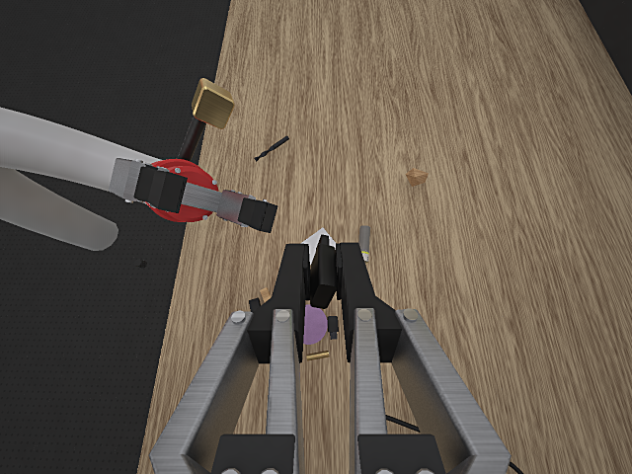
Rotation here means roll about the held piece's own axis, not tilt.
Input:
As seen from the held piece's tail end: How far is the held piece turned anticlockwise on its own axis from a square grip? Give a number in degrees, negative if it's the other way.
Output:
-17
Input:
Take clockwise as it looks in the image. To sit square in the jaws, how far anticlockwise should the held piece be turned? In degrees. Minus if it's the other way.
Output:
17
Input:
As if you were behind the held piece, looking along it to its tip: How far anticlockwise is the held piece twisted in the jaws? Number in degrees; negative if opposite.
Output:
-17
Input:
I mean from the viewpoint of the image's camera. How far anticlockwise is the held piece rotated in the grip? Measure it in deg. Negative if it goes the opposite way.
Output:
-17
